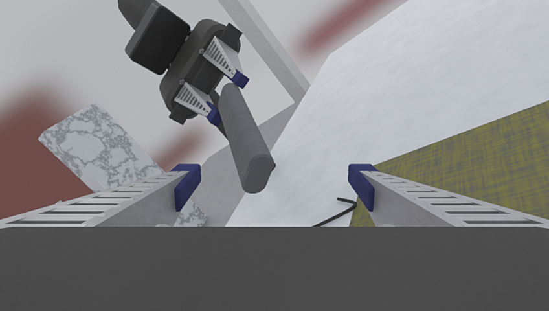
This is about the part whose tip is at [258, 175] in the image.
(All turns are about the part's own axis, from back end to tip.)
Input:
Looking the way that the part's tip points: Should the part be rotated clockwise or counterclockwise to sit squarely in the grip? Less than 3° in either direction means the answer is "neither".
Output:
counterclockwise
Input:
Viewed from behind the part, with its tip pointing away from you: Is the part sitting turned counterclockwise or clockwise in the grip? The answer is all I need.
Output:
clockwise
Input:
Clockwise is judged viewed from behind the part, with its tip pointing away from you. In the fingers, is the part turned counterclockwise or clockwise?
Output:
clockwise
